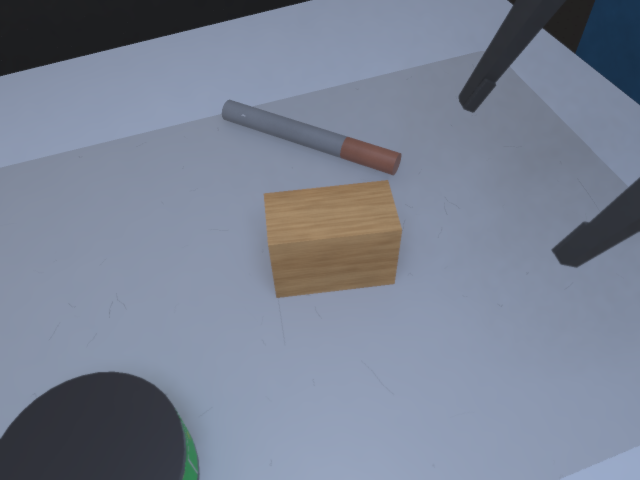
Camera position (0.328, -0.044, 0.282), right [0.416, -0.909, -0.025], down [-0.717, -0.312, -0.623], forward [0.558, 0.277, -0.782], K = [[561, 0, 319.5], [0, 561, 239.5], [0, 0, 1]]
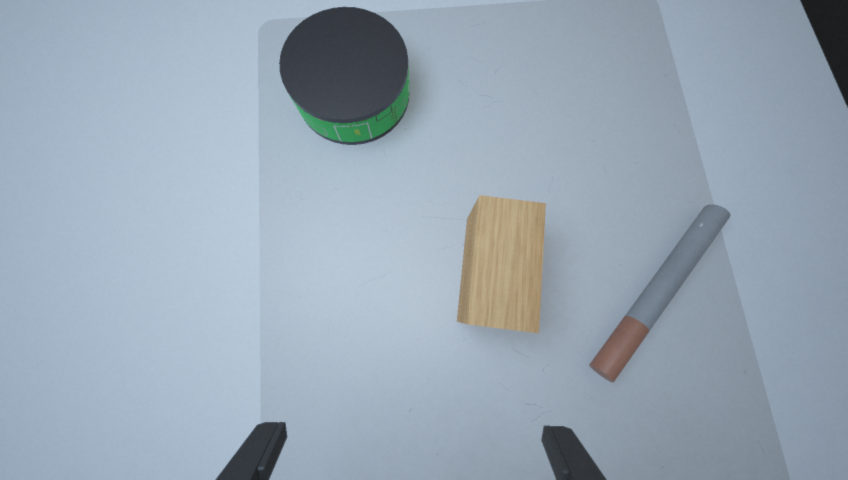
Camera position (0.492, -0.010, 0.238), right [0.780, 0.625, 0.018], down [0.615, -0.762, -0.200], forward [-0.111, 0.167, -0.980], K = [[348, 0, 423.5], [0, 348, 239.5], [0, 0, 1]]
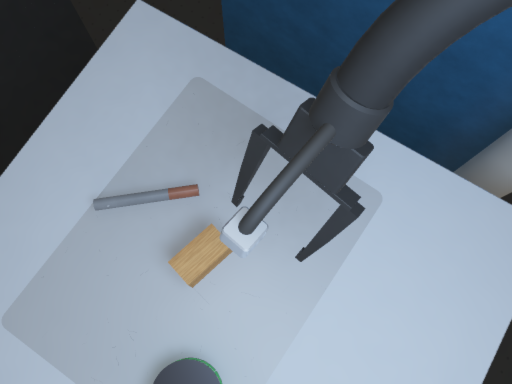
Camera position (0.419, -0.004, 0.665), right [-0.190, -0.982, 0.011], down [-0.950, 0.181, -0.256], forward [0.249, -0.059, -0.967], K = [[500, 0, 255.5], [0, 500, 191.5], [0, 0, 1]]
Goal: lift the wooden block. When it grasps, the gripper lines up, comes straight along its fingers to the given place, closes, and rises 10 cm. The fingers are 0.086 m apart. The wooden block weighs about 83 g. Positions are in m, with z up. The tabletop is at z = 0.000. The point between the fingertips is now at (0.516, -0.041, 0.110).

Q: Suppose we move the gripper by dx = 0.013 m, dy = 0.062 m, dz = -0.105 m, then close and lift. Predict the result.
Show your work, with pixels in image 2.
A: Open fingertips: (424, 308) and (555, 310)
Their height above the table: 0.005 m
Way in: clear.
The fingers overlap it by 0.029 m from their tips.
Width at the pads: 0.038 m
Once gripped, the pads press on it head-on.
Weight: about 83 g
Center of mass: (497, 267)
The pads can hold that.
Answer: It's held firmly, and lifts cleanly.

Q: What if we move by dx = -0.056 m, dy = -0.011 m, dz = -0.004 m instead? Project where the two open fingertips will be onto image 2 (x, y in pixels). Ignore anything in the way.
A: (156, 345) and (395, 348)

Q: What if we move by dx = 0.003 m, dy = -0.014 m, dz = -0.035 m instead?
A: (299, 433) and (500, 435)
